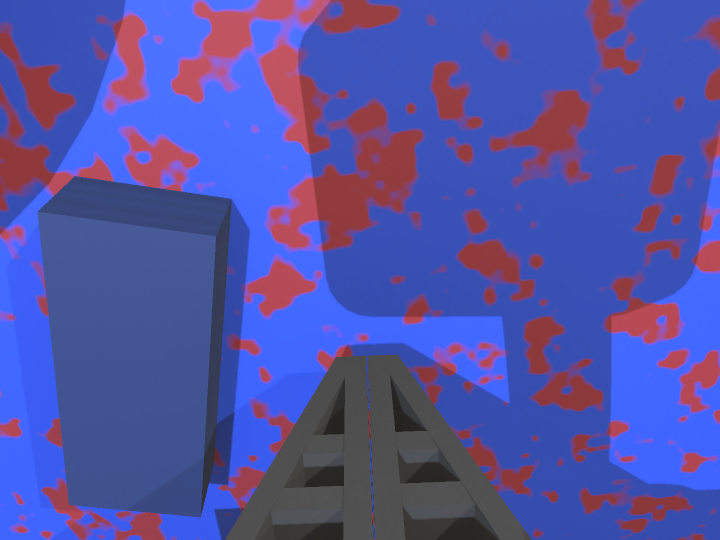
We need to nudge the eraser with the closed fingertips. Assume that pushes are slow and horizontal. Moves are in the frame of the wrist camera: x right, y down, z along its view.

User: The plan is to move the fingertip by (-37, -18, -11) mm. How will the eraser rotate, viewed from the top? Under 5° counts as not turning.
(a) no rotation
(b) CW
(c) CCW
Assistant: c

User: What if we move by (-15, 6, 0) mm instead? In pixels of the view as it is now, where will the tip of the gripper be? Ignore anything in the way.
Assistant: (276, 427)

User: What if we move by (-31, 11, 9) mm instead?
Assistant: (192, 447)
